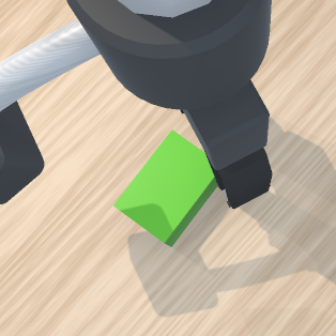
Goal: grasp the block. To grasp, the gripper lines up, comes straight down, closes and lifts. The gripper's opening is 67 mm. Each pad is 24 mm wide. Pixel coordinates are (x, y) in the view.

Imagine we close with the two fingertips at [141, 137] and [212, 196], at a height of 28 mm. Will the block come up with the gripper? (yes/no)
no
